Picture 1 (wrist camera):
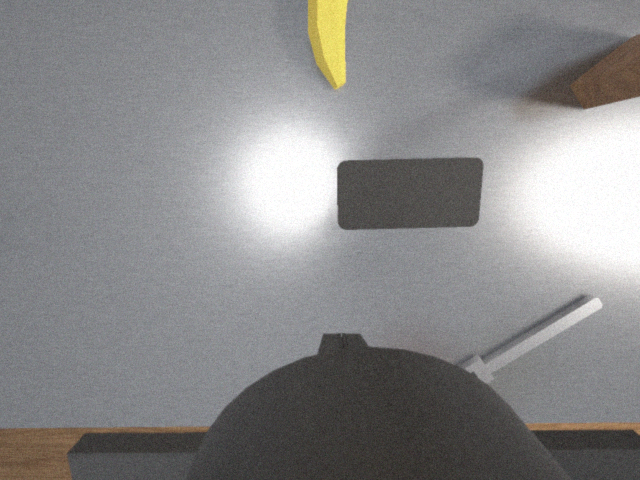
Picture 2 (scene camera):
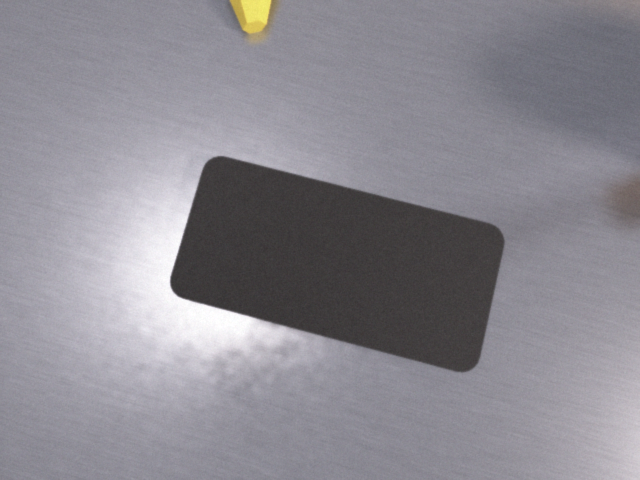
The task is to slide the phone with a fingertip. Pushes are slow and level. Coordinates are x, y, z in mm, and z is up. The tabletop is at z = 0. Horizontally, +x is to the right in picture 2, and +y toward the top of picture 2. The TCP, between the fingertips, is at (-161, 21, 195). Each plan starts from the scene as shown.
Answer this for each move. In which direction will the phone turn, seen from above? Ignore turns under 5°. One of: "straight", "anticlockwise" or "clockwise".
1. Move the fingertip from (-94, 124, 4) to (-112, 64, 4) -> anticlockwise
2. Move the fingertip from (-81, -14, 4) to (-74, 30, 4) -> straight
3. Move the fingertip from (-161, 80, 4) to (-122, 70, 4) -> straight
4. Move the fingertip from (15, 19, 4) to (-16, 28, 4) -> straight
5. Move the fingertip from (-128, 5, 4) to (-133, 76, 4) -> clockwise
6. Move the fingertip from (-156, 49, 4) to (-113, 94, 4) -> clockwise
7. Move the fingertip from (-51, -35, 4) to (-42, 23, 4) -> anticlockwise
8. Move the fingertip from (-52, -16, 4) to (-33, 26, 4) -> anticlockwise
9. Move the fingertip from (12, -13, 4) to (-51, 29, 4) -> straight
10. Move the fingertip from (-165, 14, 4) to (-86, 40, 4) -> clockwise
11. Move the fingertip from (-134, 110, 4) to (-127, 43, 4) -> anticlockwise
